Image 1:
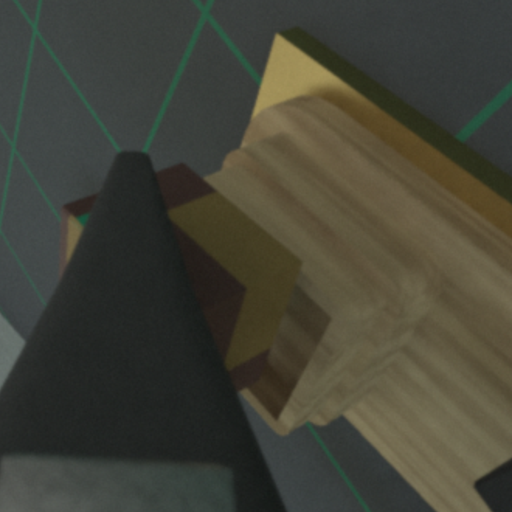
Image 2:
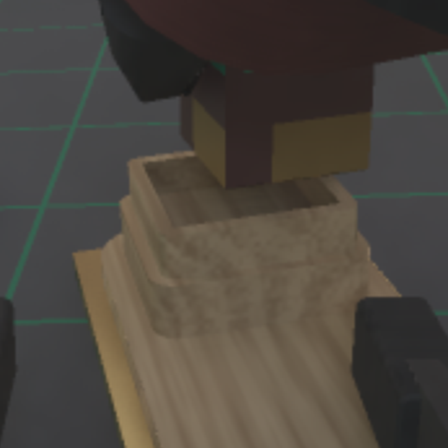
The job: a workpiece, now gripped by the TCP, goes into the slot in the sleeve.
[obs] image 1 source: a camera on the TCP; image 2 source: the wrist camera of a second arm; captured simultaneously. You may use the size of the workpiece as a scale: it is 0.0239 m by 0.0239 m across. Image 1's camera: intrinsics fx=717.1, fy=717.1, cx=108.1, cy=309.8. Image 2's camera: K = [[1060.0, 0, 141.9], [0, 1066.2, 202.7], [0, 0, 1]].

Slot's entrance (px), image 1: [241, 312]
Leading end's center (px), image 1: [223, 272]
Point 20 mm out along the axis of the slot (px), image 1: [135, 368]
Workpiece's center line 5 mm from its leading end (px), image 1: [197, 285]
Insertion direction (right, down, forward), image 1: [0.82, -0.39, 0.41]
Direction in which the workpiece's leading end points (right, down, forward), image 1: [0.82, -0.37, 0.44]
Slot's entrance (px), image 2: [235, 181]
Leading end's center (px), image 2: [270, 153]
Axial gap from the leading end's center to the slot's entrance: 2.6 mm
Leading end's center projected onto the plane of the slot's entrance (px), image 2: [270, 167]
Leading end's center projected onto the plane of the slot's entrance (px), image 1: [237, 266]
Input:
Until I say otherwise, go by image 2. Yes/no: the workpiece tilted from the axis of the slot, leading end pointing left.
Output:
Yes
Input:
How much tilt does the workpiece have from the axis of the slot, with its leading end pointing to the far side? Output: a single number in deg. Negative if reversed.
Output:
-1
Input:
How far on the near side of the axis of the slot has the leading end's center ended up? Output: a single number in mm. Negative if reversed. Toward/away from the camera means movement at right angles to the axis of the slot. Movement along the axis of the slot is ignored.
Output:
-5.3
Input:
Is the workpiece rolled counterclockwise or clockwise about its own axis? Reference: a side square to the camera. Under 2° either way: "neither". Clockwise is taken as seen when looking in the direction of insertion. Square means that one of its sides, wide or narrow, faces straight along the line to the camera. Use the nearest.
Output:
Counterclockwise
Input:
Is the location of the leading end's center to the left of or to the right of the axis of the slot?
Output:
Right
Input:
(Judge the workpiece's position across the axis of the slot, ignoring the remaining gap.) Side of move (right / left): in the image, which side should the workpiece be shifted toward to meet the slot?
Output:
Left
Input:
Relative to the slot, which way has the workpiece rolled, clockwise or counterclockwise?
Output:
Counterclockwise
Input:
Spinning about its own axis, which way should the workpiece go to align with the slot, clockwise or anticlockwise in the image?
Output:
It should go clockwise.
